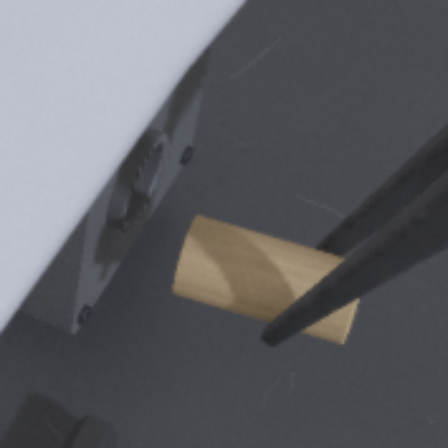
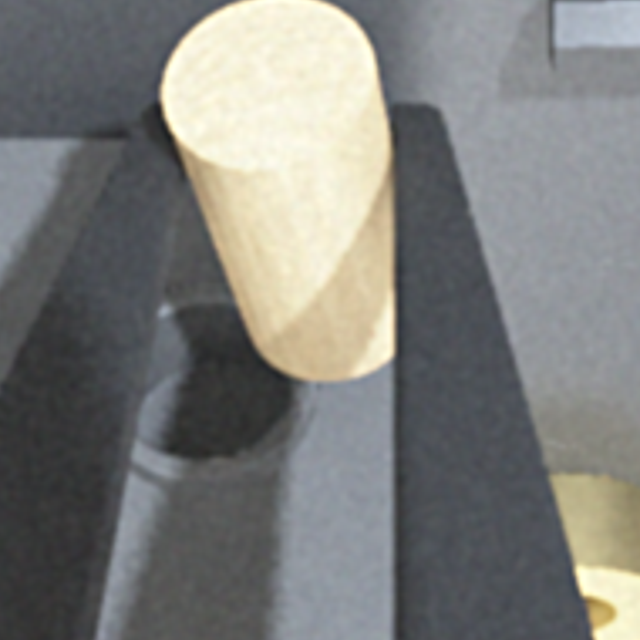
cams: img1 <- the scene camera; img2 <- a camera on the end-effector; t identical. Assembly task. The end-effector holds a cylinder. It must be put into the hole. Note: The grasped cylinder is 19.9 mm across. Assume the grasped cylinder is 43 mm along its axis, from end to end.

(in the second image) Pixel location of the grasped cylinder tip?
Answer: (332, 300)
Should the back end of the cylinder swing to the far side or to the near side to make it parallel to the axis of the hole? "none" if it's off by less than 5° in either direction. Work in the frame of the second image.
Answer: none
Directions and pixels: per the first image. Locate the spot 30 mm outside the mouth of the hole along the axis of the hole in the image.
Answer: (255, 231)
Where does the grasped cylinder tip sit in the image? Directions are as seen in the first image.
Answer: (186, 254)
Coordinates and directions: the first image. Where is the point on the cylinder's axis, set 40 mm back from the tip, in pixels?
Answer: (344, 301)
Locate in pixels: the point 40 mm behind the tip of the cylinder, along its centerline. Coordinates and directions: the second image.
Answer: (273, 95)
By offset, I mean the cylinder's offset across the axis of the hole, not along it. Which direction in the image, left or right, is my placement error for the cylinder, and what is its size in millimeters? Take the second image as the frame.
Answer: Right, 15 mm
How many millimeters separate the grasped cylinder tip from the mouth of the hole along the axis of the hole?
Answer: 18 mm
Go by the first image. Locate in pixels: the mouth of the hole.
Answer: (145, 184)
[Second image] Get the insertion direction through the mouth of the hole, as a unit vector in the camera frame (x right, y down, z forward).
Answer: [-0.02, 0.65, 0.76]
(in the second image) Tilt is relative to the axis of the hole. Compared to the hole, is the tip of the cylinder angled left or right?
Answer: Right.
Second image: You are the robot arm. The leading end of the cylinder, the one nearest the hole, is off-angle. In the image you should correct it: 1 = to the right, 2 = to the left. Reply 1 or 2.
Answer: 2
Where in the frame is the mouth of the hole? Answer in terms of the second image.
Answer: (206, 375)
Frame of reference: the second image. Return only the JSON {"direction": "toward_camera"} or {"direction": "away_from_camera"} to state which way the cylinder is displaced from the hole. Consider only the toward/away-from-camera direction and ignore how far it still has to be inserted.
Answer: {"direction": "toward_camera"}
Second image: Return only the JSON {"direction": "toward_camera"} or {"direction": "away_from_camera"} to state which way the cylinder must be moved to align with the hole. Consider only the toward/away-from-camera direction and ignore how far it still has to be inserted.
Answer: {"direction": "away_from_camera"}
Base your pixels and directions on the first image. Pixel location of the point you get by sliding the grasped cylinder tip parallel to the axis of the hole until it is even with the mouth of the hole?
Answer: (118, 224)
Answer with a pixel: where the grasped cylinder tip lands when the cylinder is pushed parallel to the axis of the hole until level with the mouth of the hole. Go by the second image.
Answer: (334, 379)
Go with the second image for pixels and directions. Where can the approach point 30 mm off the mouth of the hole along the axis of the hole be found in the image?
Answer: (186, 239)
